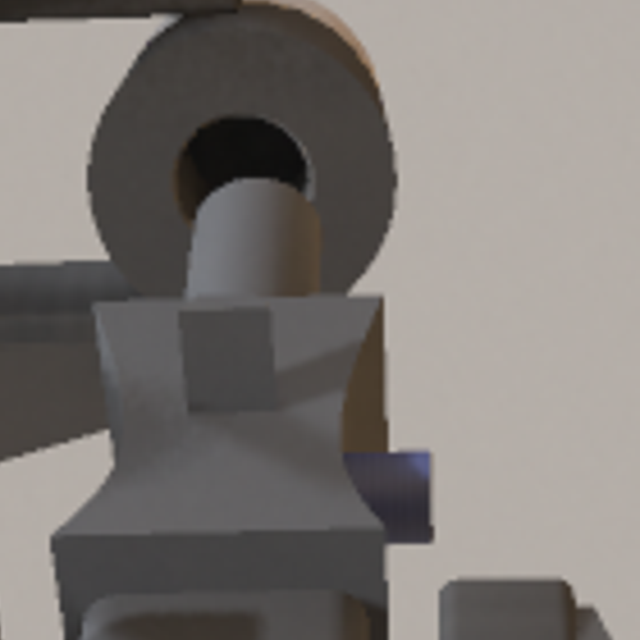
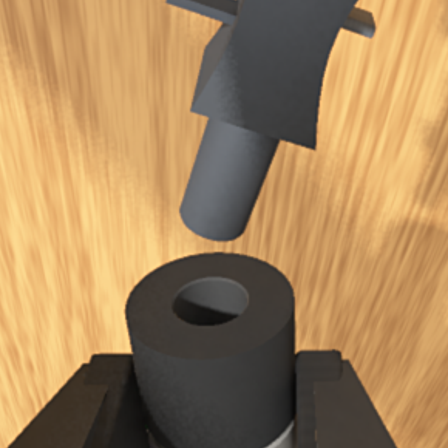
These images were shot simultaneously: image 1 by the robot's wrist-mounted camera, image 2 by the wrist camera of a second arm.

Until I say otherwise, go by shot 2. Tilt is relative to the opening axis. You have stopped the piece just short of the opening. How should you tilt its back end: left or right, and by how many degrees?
Left, 20°
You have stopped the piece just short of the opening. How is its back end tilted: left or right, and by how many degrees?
Right, 20°
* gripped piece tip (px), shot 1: x=258, y=229
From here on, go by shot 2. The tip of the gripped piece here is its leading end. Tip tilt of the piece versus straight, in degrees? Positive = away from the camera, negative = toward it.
+5°
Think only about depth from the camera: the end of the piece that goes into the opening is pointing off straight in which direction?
Away from the camera
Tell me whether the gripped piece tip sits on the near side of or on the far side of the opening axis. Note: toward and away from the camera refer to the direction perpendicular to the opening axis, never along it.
far side
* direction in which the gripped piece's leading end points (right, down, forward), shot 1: [-0.02, -0.56, 0.83]
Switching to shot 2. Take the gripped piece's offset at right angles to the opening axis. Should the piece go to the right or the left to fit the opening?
It should go to the left.
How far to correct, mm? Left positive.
1 mm
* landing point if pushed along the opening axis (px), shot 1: x=262, y=196
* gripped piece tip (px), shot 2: x=212, y=220
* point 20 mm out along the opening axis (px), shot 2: x=196, y=171
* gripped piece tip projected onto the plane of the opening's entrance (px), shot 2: x=219, y=294
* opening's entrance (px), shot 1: x=242, y=182
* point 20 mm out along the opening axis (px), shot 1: x=233, y=238
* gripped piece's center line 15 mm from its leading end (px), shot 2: x=247, y=121
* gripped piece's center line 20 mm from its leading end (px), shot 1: x=244, y=404
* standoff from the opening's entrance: 12 mm
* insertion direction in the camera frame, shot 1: [-0.05, -0.23, 0.97]
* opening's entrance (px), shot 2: x=210, y=300
